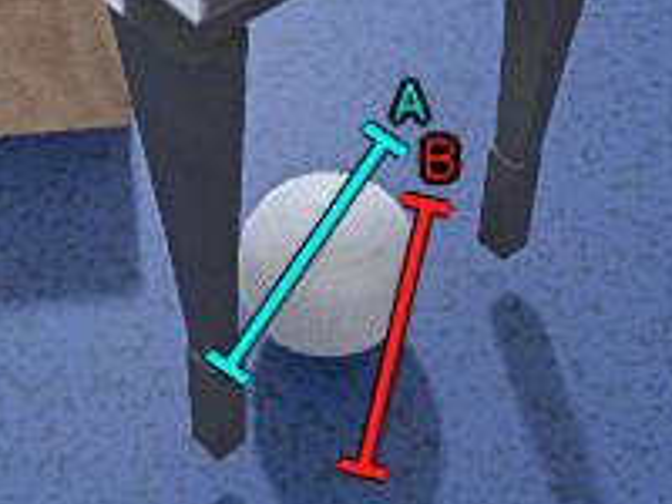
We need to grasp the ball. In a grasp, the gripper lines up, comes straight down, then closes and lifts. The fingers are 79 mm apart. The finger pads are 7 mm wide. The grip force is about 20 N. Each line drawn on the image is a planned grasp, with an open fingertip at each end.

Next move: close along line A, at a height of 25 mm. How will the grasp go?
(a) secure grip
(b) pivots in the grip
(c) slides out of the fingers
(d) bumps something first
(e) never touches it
a
